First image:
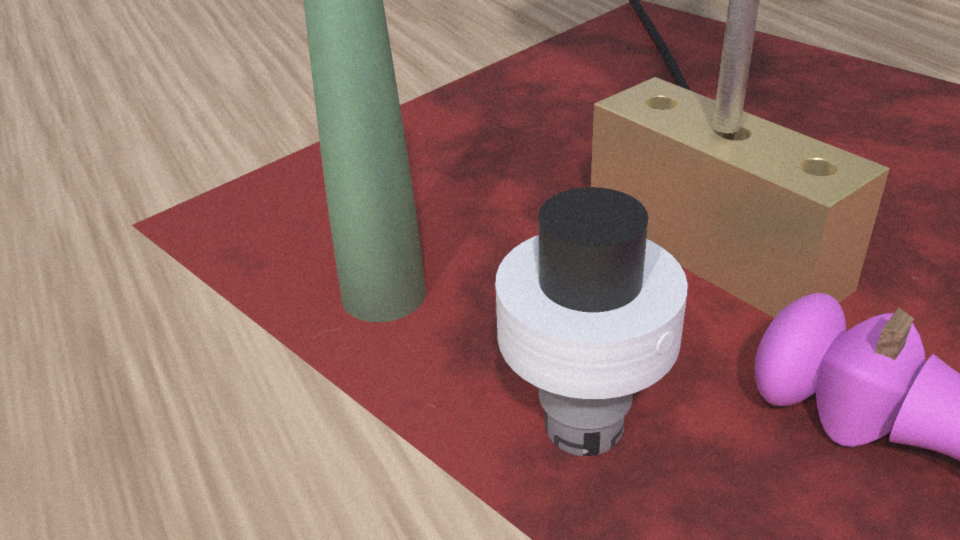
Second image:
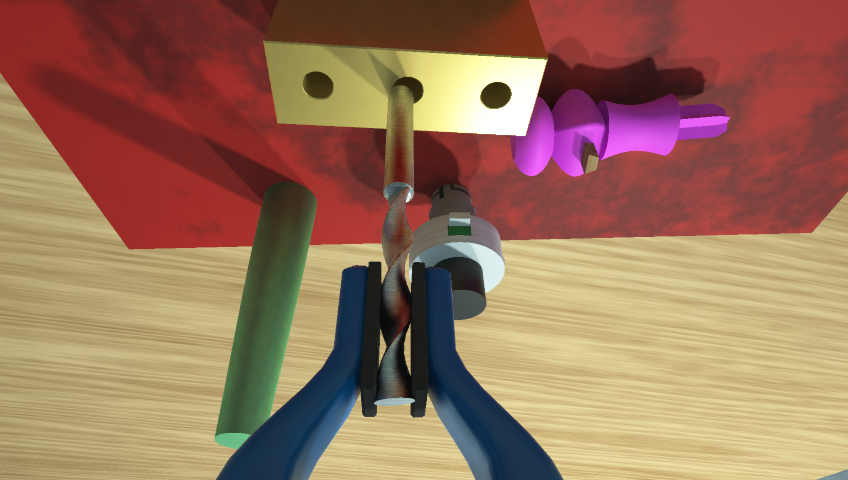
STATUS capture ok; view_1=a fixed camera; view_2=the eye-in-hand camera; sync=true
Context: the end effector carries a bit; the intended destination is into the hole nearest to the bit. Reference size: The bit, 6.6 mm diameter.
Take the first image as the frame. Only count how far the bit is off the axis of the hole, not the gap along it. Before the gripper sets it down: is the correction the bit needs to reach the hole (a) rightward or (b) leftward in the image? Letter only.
a
